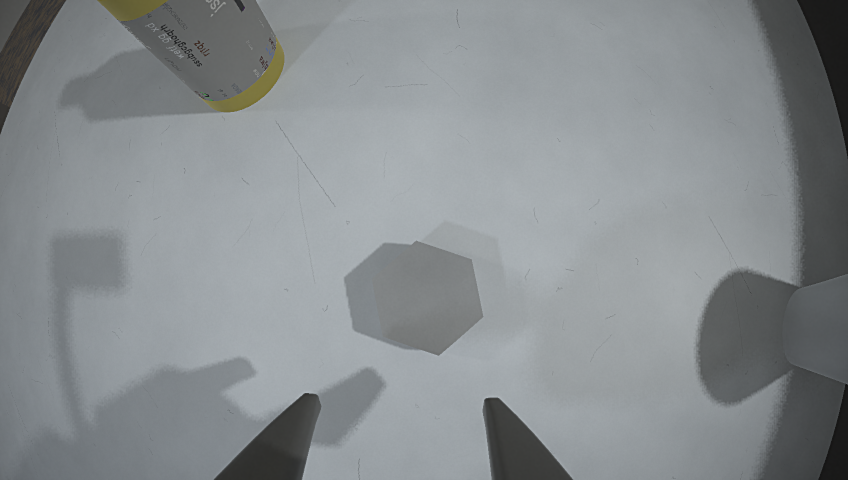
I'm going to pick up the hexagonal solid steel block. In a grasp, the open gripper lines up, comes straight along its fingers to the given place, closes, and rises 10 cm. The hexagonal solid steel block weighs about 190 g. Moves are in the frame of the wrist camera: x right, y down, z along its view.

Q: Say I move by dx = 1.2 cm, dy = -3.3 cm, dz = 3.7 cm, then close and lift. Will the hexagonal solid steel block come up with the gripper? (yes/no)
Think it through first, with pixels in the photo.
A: Open fingertips: (363, 298) and (498, 299)
Their height above the table: 1.1 cm
Way in: clear.
The fingers overlap it by 0.8 cm from their tips.
Width at the pads: 4.6 cm
Once gripped, the pads press on it about 10° from head-on.
Weight: about 190 g
Center of mass: (427, 298)
The pads can hold that.
Answer: yes
